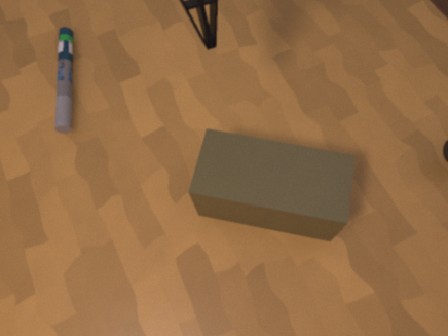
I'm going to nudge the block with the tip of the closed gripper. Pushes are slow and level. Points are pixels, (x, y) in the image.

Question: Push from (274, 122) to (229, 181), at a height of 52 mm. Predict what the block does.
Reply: It slides, and turns counterclockwise by about 35° (seen from above).
